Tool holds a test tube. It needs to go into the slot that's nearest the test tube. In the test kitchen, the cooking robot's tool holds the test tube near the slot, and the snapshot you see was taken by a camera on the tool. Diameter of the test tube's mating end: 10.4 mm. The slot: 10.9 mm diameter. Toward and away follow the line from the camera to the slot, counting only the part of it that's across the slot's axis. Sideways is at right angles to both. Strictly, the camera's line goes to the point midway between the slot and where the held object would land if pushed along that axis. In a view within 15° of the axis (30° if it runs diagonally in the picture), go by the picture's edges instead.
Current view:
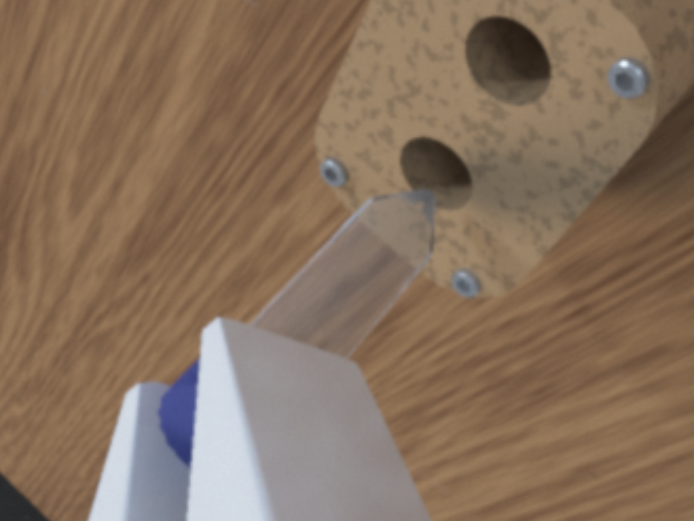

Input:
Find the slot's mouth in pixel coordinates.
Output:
(435,174)
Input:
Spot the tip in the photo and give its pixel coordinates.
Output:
(426,198)
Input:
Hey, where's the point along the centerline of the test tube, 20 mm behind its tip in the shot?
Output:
(355,278)
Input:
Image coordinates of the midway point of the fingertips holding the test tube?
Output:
(239,373)
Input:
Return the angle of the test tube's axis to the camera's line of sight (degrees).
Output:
37
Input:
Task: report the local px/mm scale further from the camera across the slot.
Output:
5.3
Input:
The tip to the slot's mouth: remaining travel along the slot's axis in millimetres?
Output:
3.8 mm
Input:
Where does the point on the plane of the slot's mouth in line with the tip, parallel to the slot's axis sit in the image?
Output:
(442,181)
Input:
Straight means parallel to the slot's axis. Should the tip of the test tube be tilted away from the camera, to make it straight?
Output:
No
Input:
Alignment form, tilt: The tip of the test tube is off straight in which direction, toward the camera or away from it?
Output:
The tip is off straight by 14° away from the camera.
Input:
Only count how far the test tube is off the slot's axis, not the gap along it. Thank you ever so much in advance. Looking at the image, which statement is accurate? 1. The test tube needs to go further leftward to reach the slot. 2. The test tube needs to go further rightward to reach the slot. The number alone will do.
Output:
1
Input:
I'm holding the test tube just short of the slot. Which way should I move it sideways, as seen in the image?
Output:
Left.
